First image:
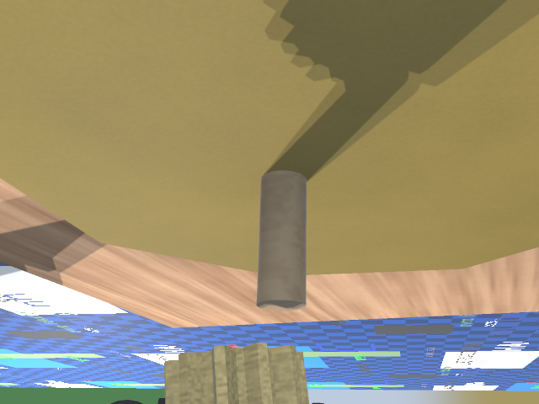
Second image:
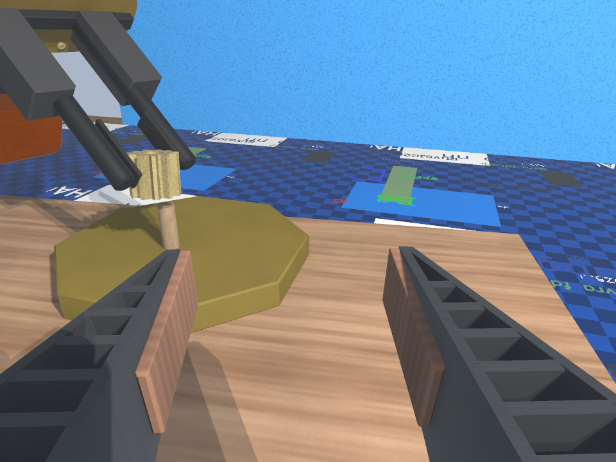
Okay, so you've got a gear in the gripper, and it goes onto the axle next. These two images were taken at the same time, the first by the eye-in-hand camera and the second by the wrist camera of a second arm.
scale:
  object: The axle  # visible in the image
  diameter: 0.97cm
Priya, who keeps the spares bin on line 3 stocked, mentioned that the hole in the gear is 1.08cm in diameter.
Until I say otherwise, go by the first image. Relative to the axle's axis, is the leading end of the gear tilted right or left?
Left
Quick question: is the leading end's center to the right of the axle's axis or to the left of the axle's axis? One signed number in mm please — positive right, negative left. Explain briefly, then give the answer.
Leading end at (234, 359), axle at (281, 305)
Gap along the axis ≈ 10.0 mm
Pushed straight on, it lands at (236, 308)
Its miss has a component of 44.6 px left
Scale that way ≈ 5.03 px/mm
Offset = 44.6 / 5.03 = 8.9 mm
Answer: -8.9
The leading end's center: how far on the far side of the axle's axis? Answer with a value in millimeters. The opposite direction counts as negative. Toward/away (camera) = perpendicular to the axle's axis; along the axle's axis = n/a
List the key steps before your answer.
The first image: leading end at (234, 359), axle at (281, 305)
The second image: leading end at (156, 194), axle at (165, 205)
Let g be the gap along the axis, d the offset away from the first image's camera, and s the offset to the right in the first image
s ≈ -8.9 mm
In the first image it looks 10.5 mm out along the axis: 0.98 g + 0.22 d + 0.01 s = 10.5
In the second image it looks -4.2 mm across the axis (right is positive): 0.65 d + 0.76 s = -4.2
Solving: g = 9.9 mm, d = 3.9 mm
Answer: +3.9
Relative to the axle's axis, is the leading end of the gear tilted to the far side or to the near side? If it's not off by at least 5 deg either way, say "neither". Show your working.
If it were straight, the gear would be seen about 82° from end-on
It's seen about 79° from end-on
Its rear end leans 82 - 79 = 3° to the near side, so its leading end points to the far side
Answer: neither
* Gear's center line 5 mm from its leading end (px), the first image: (236, 385)
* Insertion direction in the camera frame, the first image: [0.03, -0.92, 0.38]
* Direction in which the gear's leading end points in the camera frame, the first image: [-0.10, -0.90, 0.43]
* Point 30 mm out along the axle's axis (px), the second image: (158, 154)
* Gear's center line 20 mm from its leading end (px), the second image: (153, 158)
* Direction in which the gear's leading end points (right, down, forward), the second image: [-0.02, 0.95, 0.31]
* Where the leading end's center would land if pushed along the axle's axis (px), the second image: (158, 211)
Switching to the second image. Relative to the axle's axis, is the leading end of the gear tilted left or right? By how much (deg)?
Left, 3 deg
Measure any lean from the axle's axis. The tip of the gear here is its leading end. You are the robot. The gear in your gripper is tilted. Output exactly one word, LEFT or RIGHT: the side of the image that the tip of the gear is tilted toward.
LEFT
